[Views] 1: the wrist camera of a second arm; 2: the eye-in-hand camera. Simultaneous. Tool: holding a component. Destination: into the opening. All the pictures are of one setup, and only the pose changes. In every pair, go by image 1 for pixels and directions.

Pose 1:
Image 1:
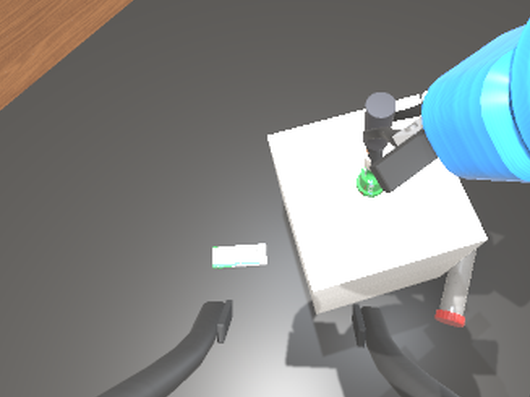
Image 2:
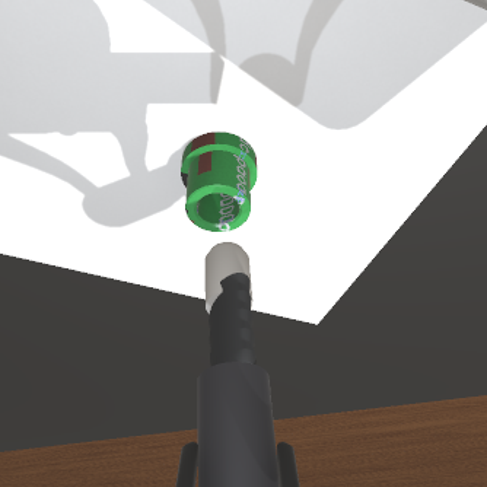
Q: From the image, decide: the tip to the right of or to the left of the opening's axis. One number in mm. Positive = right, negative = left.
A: -2
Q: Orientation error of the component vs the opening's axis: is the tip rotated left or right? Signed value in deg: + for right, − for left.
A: 2
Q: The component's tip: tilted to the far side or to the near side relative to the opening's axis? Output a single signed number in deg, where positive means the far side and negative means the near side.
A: 2

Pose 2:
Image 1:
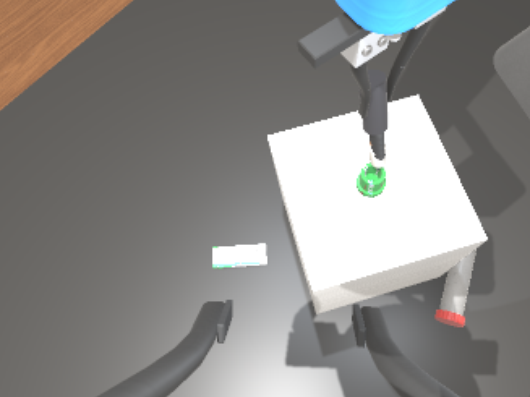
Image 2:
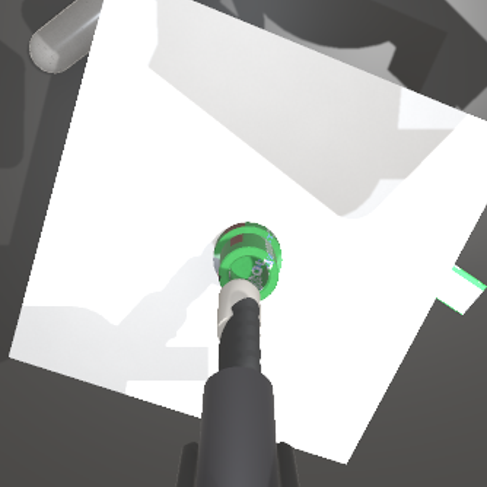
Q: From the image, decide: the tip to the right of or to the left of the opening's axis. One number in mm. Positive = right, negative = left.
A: 2
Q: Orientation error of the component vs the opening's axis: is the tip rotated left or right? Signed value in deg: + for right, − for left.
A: 12
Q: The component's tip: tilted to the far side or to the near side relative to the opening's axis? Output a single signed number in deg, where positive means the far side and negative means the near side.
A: -10

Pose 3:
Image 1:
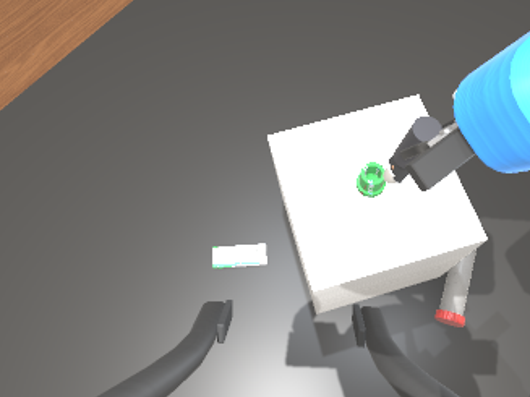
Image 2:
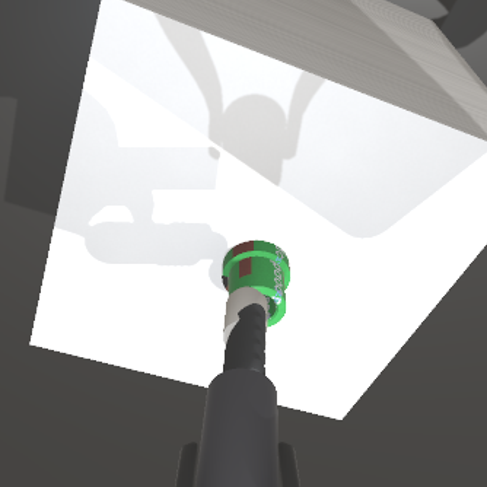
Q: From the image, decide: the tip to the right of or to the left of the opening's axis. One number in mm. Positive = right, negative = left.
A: 11
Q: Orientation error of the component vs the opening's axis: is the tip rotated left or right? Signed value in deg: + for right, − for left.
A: -8
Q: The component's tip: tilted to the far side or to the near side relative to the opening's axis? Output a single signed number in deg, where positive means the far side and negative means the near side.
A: 3

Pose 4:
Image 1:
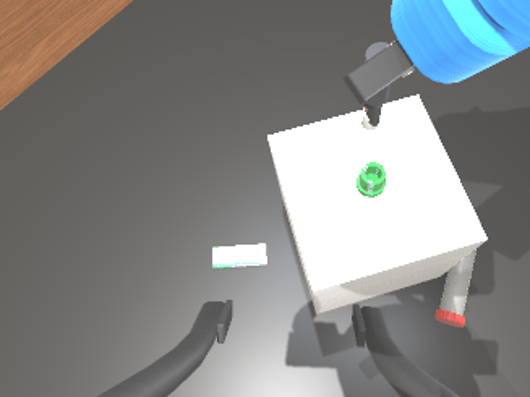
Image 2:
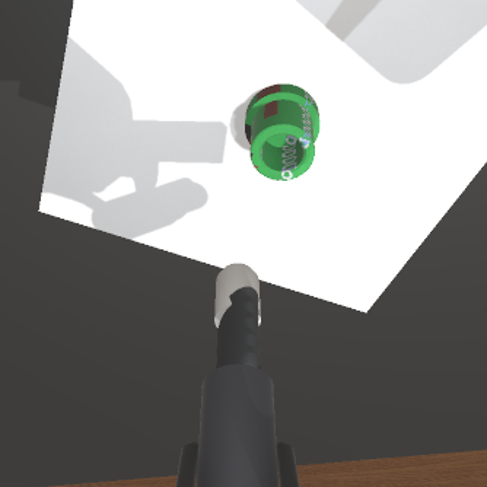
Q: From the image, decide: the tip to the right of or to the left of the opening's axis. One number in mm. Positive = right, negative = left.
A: -9
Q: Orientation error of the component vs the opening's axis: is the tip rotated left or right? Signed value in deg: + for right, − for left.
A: 1
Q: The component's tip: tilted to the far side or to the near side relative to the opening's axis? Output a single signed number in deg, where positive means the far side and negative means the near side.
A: 3

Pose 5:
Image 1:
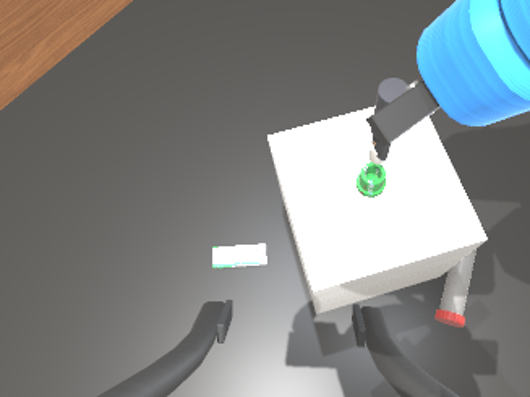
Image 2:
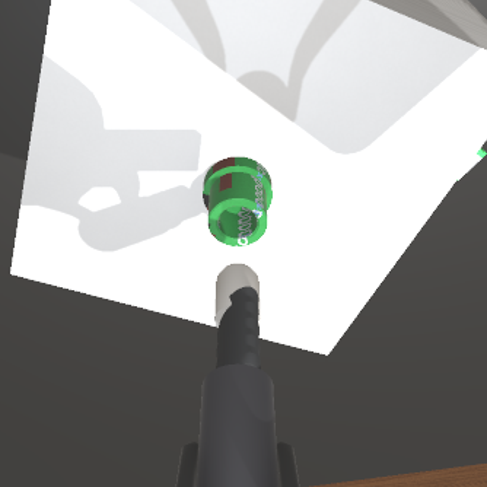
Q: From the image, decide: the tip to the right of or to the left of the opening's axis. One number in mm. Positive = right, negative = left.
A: 0
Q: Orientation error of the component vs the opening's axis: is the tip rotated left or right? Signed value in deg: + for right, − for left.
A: 0
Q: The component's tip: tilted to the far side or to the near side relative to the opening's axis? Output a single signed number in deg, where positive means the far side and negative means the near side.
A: 0
